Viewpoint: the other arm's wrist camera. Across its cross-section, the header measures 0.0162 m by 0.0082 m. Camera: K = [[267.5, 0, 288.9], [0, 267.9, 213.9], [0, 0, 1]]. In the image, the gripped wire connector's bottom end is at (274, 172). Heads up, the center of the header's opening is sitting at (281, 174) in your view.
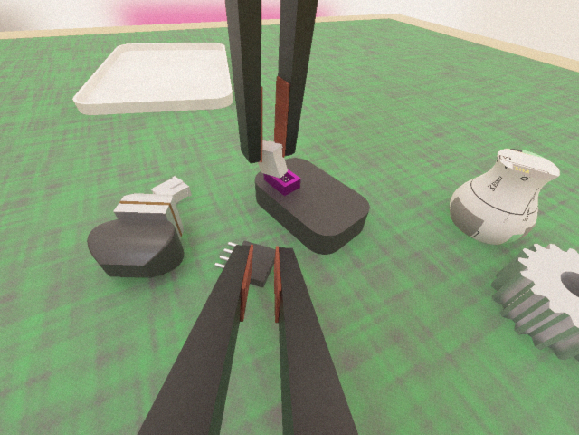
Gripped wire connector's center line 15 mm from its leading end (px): (267, 151)
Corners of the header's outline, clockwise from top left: (268, 170), (278, 166), (295, 178), (285, 183)
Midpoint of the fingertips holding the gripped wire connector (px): (268, 154)
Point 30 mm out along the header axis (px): (282, 130)
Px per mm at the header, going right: 1.6
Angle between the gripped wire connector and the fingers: 17.0°
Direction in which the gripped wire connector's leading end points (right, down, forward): [0.22, 0.69, 0.69]
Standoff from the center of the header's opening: 0.0036 m
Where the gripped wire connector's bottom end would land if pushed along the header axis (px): (274, 176)

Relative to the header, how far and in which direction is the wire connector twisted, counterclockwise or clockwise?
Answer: It's twisted 12.1° counterclockwise.

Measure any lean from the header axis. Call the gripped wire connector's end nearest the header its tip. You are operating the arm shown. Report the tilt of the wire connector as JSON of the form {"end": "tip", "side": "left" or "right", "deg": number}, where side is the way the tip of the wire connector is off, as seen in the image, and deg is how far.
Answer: {"end": "tip", "side": "right", "deg": 14.9}

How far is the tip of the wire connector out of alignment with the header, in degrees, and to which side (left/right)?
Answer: 14.9 degrees, right

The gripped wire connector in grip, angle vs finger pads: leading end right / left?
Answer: Right

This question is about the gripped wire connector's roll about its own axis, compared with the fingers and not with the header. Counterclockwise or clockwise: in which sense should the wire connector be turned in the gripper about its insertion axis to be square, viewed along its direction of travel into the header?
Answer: Clockwise

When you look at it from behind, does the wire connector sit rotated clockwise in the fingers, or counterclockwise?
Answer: counterclockwise

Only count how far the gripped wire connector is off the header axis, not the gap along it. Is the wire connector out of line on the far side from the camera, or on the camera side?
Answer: On the camera side, 2.7 mm.

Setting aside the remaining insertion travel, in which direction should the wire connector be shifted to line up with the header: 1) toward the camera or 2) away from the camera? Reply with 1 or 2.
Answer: 2
